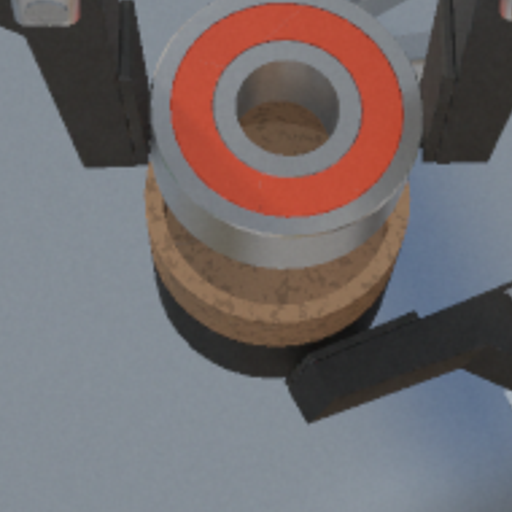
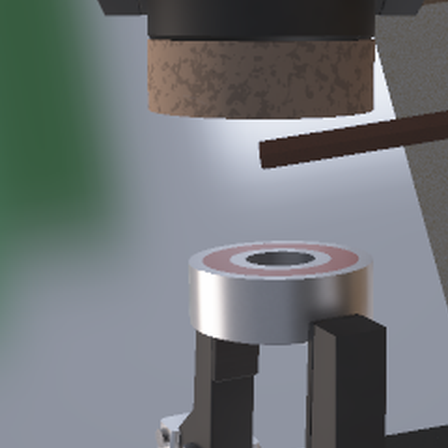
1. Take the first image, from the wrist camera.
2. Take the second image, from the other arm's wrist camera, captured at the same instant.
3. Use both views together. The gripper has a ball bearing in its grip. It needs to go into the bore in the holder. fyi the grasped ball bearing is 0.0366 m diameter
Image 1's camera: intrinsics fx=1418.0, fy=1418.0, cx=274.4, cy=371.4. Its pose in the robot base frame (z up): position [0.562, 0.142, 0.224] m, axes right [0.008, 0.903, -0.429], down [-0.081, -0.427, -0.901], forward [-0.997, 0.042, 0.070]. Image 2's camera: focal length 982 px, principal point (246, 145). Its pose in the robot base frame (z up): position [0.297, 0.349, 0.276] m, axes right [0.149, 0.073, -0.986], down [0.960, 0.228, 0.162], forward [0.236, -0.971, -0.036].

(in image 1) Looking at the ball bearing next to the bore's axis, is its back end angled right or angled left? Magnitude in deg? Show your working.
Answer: Leading end at (280, 145)
10 mm back along its center line: (286, 114)
If it were straight, that would be at (283, 114)
The difference has a component of 3.1 px right
At about 7.48 px/mm, that's 3.1 / 7.48 = 0.4 mm
Its back end leans asin(0.4 / 10) = 2° that way, so its leading end points left
Answer: Right, 2°

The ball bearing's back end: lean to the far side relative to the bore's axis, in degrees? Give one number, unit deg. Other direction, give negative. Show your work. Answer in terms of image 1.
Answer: Leading end at (280, 145)
10 mm back along its center line: (286, 114)
If it were straight, that would be at (283, 114)
The difference has a component of 0.0 px to the far side
At about 6.85 px/mm, that's 0.0 / 6.85 = 0.0 mm
Its back end leans asin(0.0 / 10) = 0° that way
Answer: 0

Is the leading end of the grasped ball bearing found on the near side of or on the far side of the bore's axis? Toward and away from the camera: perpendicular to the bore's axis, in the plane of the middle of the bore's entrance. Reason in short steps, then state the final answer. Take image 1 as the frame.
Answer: Image 1: leading end at (280, 145), bore at (277, 195)
Image 2: leading end at (280, 258), bore at (260, 108)
Let g be the gap along the axis, d the offset away from image 1's camera, and s the offset to the right in image 1
s ≈ -0.2 mm
In image 1 it looks 7.0 mm out along the axis: 0.38 g + 0.92 d = 7.0
In image 2 it looks 29.9 mm out along the axis: 1.0 g + 0.05 d + 0.07 s = 29.9
Solving: g = 30.2 mm, d = -4.8 mm
Answer: Near side
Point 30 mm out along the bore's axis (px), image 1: (284, 114)
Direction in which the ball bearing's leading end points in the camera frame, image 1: [-0.07, 0.26, 0.96]
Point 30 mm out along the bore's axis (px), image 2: (260, 260)
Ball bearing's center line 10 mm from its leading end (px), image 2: (281, 307)
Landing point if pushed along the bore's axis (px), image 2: (281, 106)
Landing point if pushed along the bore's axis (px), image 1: (273, 224)
